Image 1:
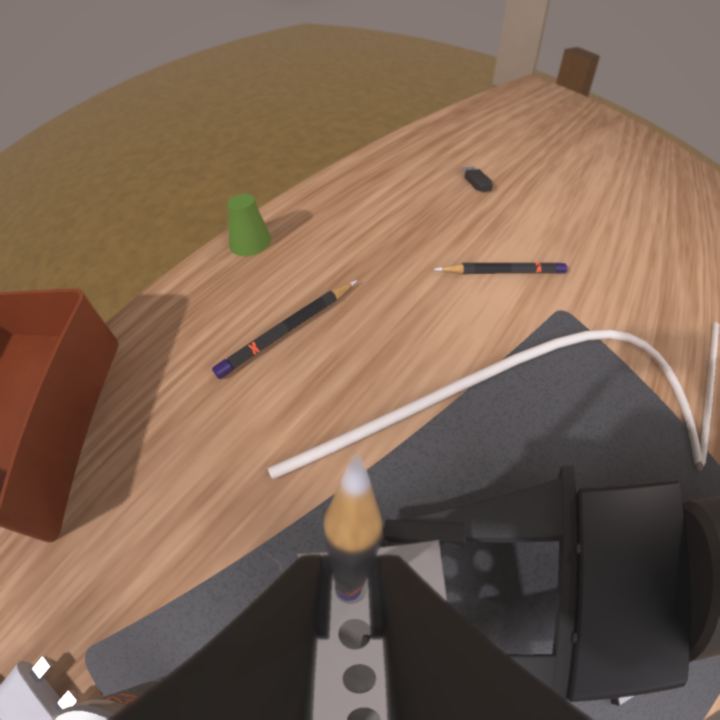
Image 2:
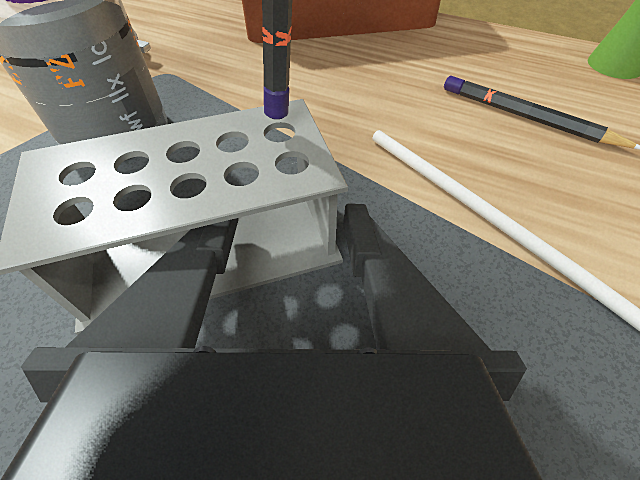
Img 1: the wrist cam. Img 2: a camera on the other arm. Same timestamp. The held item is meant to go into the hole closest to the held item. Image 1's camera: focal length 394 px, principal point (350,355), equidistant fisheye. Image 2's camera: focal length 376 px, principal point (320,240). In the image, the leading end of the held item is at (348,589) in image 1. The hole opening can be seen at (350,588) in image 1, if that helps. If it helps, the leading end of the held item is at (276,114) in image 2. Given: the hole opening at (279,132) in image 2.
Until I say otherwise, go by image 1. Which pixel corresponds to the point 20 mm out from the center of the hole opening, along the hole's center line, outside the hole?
(350,588)
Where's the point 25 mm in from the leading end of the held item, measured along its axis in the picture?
(349,580)
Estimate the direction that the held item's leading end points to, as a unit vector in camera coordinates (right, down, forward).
[-0.01, 0.64, 0.77]
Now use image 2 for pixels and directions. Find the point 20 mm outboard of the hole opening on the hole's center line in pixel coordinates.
(273,77)
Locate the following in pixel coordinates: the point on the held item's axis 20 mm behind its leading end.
(276,54)
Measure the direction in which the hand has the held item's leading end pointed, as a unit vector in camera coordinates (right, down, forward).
[-0.10, 0.61, 0.79]
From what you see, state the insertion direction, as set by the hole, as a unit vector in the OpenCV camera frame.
[0.01, 0.60, 0.80]
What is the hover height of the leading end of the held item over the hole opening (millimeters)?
6.8
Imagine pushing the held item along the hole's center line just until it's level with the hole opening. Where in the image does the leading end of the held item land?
(278,130)
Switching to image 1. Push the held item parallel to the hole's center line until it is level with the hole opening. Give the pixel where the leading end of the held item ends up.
(348,589)
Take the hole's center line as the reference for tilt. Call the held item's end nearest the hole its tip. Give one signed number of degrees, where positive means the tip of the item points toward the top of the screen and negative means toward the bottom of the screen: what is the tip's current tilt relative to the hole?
-6.3
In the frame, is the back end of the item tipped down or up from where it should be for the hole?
up
